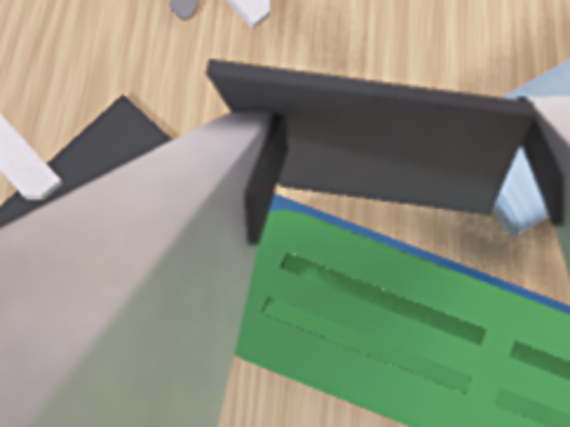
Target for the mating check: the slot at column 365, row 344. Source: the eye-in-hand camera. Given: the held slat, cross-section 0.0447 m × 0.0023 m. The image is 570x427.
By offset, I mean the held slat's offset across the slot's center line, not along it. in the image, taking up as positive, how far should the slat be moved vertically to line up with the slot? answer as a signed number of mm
-29 mm

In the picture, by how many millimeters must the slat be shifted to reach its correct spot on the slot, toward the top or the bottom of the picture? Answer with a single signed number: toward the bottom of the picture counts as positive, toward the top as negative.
+29 mm

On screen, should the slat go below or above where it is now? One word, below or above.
below

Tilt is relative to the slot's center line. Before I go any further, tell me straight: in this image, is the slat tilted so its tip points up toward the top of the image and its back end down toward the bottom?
No

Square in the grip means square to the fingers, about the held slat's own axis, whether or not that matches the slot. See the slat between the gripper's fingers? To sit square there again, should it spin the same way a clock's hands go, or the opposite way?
It should spin the opposite way to a clock's hands, by 10.9°.

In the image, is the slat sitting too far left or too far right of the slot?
Right

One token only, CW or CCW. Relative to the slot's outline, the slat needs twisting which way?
CW
